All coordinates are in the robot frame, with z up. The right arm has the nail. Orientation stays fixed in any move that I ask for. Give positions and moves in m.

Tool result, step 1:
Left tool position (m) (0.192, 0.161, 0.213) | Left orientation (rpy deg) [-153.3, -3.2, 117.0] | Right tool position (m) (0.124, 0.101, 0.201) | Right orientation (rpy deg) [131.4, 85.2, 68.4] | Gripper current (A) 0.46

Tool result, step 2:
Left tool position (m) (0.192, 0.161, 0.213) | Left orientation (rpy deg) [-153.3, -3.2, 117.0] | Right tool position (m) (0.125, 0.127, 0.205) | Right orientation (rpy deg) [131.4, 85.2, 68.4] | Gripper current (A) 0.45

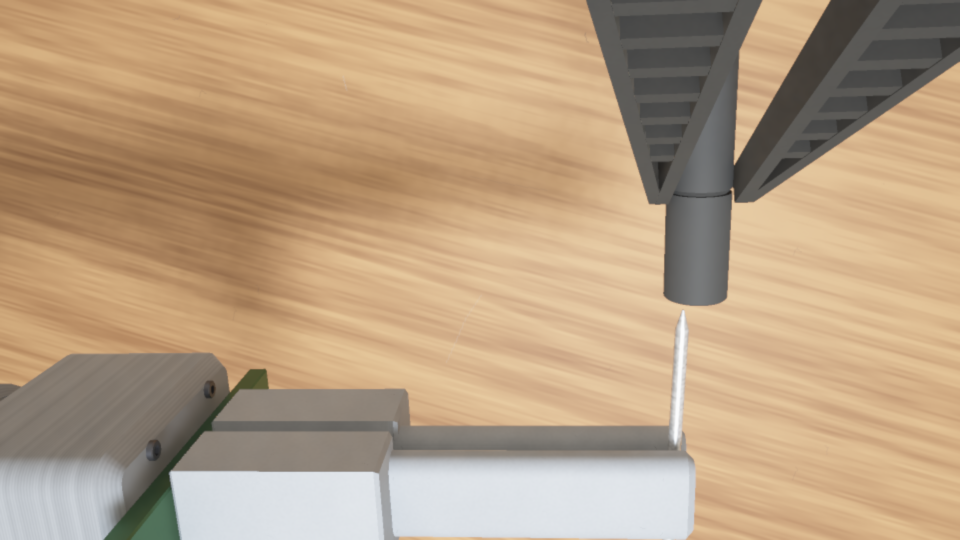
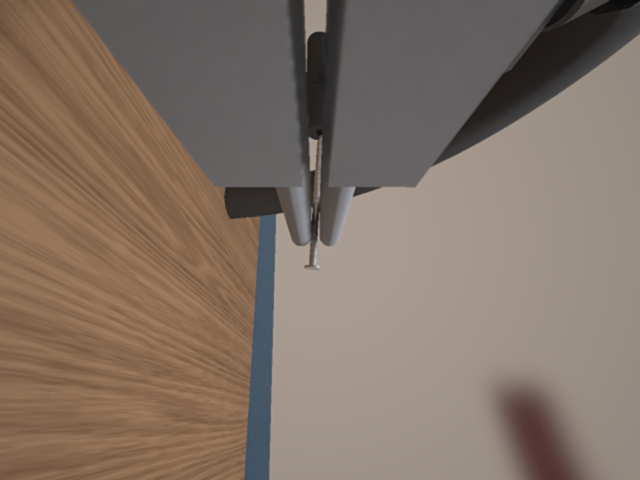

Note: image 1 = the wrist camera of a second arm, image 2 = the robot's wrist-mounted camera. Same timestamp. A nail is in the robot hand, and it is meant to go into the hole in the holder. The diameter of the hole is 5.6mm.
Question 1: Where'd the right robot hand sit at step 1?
(0.124, 0.101, 0.201)
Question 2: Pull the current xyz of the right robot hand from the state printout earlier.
(0.125, 0.127, 0.205)
